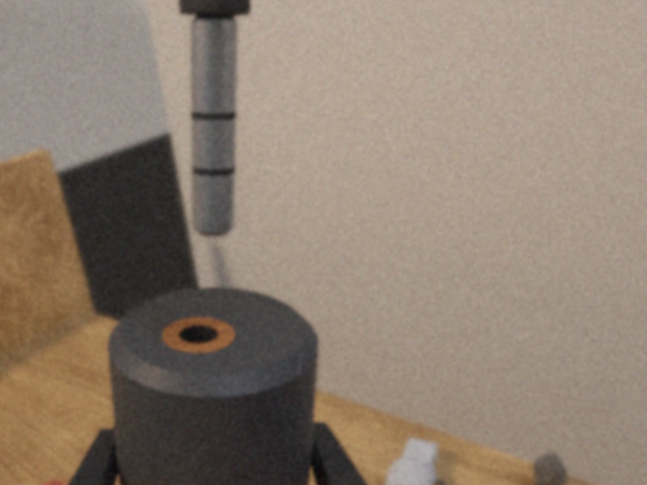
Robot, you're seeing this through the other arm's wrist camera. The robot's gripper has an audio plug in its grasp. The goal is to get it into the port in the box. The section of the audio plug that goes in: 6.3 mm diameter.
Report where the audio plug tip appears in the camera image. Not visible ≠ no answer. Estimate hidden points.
[213, 233]
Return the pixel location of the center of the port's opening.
[198, 334]
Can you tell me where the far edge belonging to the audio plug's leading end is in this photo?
[212, 229]
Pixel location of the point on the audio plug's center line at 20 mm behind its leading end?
[214, 92]
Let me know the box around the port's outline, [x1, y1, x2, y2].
[178, 324, 218, 344]
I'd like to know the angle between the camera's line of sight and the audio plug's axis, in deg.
75
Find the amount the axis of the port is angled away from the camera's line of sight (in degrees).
61
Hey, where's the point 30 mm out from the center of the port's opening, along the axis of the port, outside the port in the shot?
[195, 164]
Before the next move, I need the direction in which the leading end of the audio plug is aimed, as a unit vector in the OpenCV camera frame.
[-0.01, 0.95, 0.32]
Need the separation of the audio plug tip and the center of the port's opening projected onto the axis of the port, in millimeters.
21.5
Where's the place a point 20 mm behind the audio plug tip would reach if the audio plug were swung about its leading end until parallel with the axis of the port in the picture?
[212, 93]
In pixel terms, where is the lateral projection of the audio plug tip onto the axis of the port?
[196, 216]
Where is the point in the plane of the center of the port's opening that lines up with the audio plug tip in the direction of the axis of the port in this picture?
[214, 358]
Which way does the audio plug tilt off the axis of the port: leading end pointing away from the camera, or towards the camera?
Towards
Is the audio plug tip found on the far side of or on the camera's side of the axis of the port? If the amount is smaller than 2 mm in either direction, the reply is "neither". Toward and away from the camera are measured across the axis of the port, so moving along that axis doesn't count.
Camera's side
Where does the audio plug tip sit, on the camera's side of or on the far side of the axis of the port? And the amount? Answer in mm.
8.3 mm to the camera's side
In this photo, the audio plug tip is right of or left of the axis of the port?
Right
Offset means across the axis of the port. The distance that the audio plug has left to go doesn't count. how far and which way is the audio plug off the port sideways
2.6 mm right
